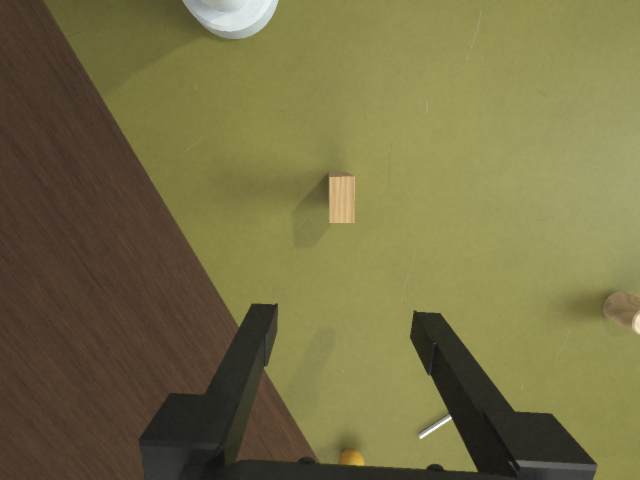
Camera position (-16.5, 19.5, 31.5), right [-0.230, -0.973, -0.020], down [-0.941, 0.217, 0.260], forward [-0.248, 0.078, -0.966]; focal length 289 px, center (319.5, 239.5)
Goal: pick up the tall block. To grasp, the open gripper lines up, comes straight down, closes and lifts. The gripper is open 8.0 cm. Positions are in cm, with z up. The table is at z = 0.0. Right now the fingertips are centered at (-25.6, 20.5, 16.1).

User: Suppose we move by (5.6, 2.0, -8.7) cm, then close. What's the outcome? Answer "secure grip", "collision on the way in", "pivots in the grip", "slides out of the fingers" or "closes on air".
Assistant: collision on the way in

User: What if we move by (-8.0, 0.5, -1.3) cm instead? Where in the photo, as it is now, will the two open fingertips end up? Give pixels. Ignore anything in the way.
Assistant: (304, 407) and (417, 413)

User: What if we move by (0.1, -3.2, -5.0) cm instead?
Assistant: (328, 273) and (434, 278)

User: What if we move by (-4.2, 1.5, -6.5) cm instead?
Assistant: (286, 324) and (379, 329)

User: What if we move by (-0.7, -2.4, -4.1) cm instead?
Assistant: (320, 289) and (429, 295)

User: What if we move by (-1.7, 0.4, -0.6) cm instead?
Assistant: (280, 337) and (406, 343)

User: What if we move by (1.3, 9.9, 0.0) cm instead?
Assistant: (117, 330) and (247, 337)

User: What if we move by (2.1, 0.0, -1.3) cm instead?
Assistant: (272, 277) and (400, 283)

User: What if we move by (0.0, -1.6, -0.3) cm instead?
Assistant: (304, 309) and (436, 315)
